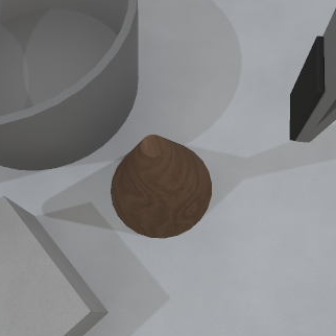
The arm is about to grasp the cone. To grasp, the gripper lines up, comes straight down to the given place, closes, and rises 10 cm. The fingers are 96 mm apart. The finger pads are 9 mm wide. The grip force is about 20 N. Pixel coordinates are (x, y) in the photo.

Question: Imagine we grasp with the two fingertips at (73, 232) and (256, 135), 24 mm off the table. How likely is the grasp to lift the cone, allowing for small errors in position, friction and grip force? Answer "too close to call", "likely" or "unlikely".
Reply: too close to call
